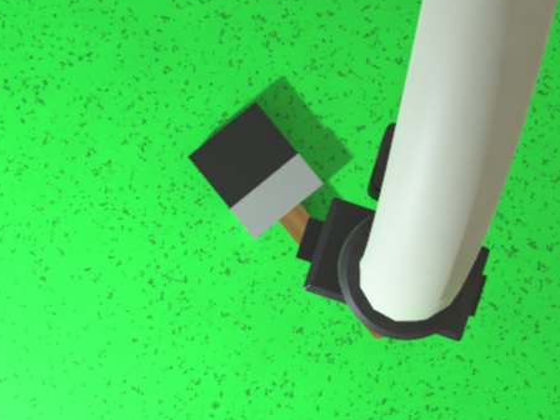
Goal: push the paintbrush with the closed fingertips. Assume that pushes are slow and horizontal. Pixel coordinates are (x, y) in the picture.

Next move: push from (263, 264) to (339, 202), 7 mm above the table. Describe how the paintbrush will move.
It slides, and turns counterclockwise by about 30° (seen from above).
